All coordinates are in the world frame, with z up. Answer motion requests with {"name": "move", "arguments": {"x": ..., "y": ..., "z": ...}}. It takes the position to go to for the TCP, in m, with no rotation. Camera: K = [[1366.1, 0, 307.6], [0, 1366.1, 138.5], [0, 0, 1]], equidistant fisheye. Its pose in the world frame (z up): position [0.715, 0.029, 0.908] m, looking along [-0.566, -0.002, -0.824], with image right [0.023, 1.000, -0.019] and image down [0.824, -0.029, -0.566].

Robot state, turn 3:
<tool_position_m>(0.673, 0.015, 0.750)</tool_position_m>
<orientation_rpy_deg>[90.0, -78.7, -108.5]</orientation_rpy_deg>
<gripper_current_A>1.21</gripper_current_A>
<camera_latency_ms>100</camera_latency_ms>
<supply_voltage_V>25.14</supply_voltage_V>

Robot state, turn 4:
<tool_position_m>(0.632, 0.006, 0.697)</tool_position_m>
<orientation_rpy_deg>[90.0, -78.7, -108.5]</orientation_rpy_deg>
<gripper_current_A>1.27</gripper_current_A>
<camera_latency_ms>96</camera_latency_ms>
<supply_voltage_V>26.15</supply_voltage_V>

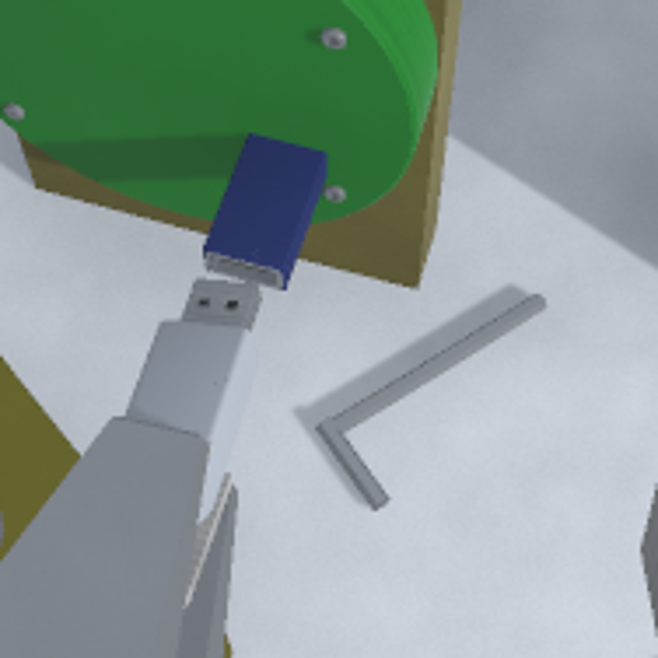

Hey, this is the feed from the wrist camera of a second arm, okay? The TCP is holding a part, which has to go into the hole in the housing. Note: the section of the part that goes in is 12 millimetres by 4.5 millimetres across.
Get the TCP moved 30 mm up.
{"name": "move", "arguments": {"x": 0.632, "y": 0.006, "z": 0.727}}
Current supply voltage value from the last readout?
26.15 V
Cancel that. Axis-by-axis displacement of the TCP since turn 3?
(-0.041, -0.009, -0.053)
